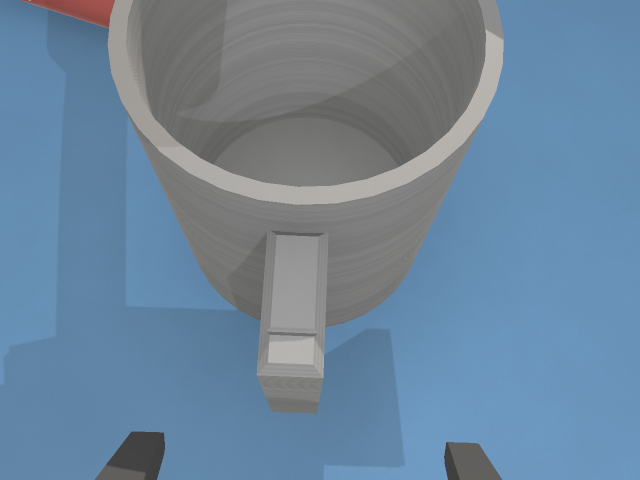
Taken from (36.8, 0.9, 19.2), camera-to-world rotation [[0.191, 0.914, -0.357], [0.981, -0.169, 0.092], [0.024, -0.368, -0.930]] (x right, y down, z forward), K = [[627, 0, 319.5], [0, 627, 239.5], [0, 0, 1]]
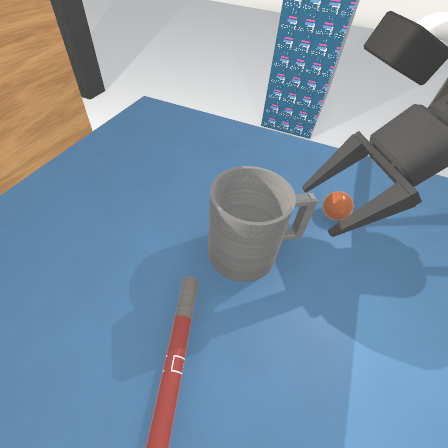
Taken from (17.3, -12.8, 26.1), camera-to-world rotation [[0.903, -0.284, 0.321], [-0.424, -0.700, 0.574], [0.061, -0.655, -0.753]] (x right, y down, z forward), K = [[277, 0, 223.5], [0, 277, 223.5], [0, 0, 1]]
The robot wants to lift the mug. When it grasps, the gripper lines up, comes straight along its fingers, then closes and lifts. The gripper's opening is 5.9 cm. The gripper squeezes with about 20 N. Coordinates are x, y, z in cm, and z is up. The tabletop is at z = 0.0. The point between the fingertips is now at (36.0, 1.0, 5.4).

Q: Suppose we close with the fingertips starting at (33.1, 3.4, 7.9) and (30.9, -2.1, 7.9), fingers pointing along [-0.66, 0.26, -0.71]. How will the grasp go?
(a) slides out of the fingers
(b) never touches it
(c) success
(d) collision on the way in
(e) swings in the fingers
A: c
